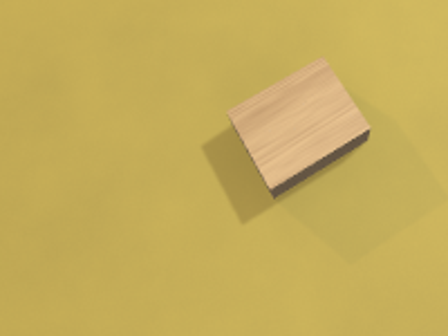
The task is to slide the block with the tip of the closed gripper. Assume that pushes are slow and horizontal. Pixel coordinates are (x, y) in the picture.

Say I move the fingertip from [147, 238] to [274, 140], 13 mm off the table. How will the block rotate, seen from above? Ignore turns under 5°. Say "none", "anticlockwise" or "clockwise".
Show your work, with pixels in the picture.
In the picture, it goes mostly right.
The center of mass is at [298, 126].
The push's line passes through the center of mass.
Pushing right, through the center of mass, slides it with almost no turn.
Answer: none
